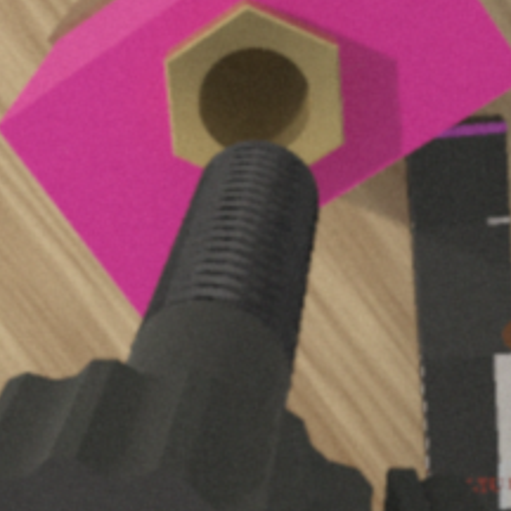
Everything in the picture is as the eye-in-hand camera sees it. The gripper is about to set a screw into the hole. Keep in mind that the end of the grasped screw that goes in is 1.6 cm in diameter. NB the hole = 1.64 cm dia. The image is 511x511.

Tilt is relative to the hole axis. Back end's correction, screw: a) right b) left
a
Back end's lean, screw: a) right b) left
b
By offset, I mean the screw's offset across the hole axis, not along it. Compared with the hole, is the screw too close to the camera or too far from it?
Too far
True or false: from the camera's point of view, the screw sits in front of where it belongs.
False
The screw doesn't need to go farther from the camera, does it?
No, it doesn't.
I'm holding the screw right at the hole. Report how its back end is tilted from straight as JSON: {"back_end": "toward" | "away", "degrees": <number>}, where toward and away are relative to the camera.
{"back_end": "away", "degrees": 4}
